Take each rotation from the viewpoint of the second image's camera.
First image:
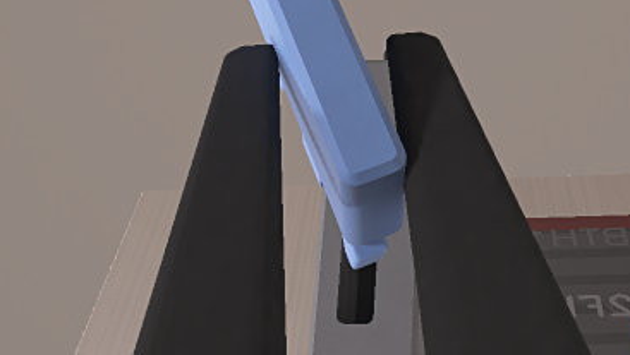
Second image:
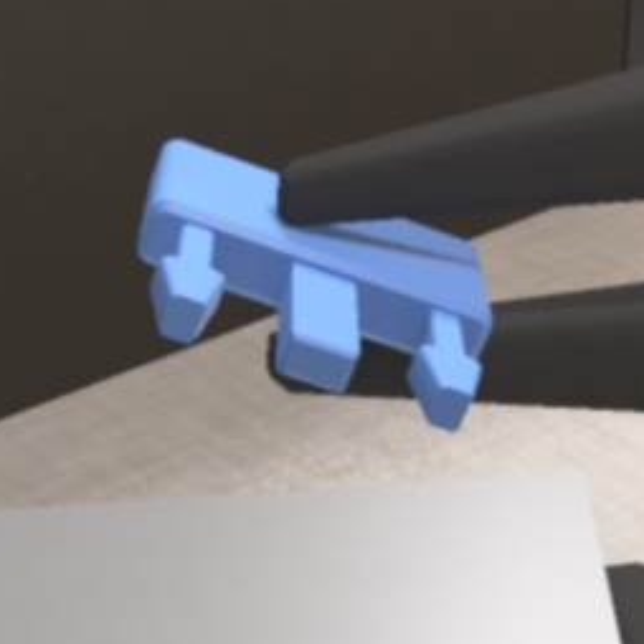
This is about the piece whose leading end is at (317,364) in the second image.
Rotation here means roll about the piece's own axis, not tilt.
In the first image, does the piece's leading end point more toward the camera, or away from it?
away
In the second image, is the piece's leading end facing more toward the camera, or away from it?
toward
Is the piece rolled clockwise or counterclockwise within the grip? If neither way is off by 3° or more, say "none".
clockwise
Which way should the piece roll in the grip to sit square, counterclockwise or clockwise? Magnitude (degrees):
counterclockwise, 16.8°
